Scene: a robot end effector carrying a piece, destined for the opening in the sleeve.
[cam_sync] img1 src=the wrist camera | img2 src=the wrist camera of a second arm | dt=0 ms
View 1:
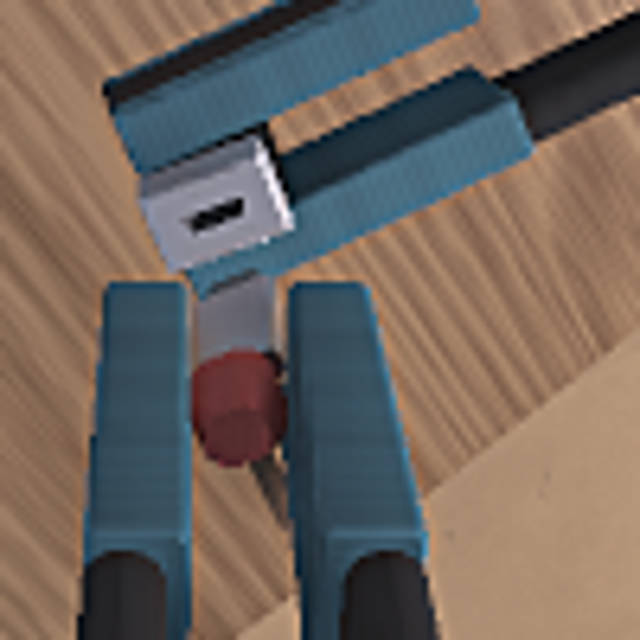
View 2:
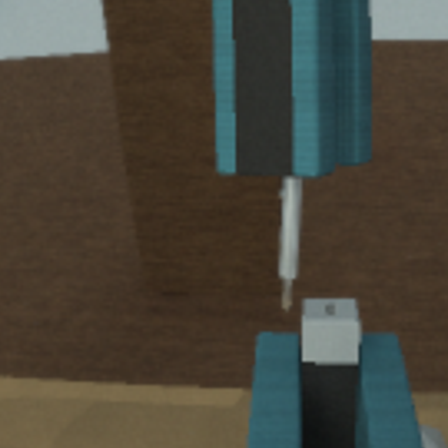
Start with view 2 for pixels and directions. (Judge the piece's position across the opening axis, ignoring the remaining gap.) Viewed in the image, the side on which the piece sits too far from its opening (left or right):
Left

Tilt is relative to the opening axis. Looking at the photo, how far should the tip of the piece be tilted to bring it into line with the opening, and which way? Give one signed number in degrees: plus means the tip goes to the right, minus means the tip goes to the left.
2°

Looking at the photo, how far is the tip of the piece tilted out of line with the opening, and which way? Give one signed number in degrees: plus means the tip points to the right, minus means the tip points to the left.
-2°
